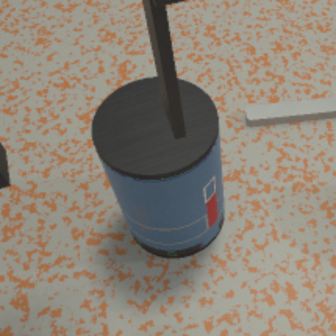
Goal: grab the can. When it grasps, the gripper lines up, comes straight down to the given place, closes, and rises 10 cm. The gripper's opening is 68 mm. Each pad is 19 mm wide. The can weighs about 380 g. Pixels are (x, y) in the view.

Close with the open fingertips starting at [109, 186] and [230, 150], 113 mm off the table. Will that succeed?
No.
